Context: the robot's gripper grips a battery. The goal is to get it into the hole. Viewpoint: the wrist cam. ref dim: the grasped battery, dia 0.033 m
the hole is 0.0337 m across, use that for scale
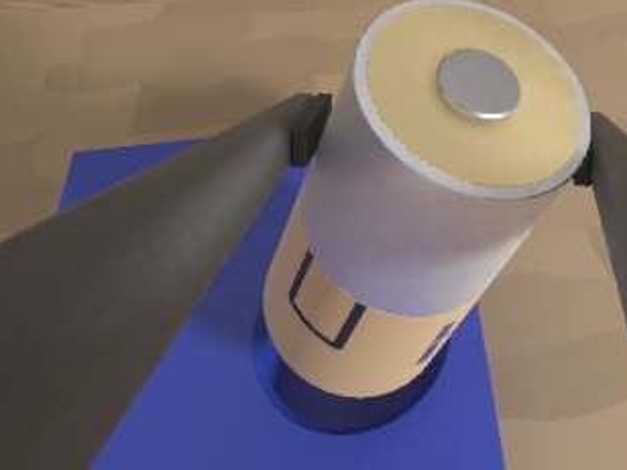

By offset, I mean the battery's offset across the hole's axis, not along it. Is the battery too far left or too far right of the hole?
right
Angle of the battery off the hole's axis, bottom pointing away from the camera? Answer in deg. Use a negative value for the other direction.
5
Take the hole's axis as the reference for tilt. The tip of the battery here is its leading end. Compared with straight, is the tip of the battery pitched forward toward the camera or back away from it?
The tip is pitched back away from the camera.
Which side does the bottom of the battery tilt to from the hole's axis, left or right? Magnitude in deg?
left, 18°
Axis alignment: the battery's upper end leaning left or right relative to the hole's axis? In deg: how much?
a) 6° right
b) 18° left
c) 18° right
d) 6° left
c
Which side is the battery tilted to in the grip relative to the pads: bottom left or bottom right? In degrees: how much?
left, 19°
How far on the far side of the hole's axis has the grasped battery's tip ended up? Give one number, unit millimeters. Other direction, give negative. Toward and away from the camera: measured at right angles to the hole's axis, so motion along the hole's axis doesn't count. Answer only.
-1
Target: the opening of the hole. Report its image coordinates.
[352, 327]
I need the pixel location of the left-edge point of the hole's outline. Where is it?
[261, 349]
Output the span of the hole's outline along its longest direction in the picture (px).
188 px
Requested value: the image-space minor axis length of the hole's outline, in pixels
168 px
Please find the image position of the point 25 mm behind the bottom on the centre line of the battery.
[397, 227]
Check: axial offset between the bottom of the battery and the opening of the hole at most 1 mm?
no
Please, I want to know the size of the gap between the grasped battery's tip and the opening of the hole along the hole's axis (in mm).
12 mm
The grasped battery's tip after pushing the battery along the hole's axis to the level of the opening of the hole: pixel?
[361, 331]
